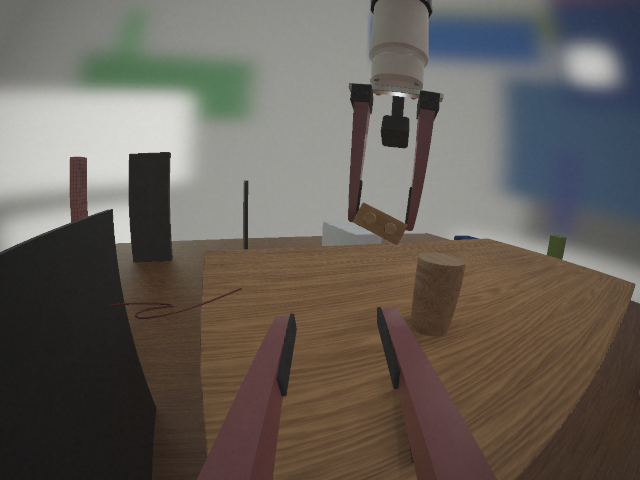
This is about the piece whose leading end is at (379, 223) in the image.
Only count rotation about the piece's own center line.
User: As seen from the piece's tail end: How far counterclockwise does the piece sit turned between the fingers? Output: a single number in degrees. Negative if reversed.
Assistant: 18.8
